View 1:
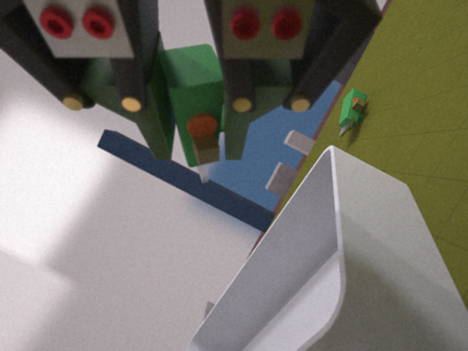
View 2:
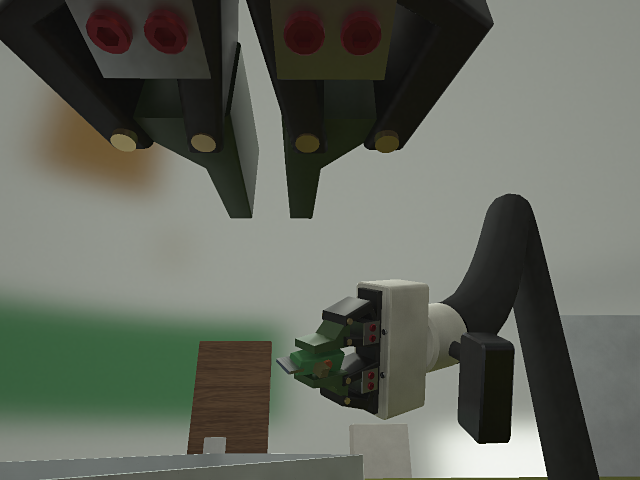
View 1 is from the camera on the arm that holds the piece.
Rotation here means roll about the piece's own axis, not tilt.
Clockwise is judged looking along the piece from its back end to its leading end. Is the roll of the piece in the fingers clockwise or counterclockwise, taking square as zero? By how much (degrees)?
counterclockwise, 19 degrees
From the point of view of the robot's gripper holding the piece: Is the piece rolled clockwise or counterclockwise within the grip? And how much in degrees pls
counterclockwise, 19 degrees
